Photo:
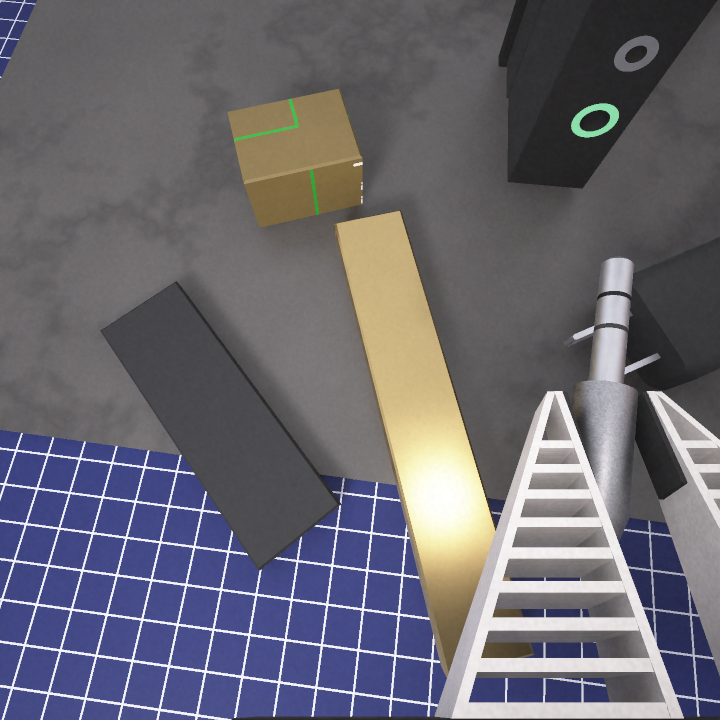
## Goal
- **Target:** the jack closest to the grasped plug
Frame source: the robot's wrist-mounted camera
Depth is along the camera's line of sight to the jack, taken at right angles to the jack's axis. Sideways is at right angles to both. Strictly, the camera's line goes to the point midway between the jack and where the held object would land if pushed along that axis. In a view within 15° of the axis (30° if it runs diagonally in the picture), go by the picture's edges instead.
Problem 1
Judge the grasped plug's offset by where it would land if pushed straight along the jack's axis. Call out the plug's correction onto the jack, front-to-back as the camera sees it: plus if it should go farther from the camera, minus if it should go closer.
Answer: +4.8 mm
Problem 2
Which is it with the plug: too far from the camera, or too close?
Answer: Too close to the camera, 4.8 mm.
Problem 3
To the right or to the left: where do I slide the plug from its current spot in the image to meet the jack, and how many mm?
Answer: To the left, 3.0 mm
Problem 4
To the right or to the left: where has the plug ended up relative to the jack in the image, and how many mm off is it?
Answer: To the right, 3.0 mm
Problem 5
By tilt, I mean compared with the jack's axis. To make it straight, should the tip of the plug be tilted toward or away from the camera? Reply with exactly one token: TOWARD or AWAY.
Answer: TOWARD
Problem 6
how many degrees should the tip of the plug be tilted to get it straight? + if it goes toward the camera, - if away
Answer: +4.6°
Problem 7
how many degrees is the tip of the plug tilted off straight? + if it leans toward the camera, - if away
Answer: -4.6°
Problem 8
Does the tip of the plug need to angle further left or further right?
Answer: Further left
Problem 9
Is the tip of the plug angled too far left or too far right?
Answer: Too far right
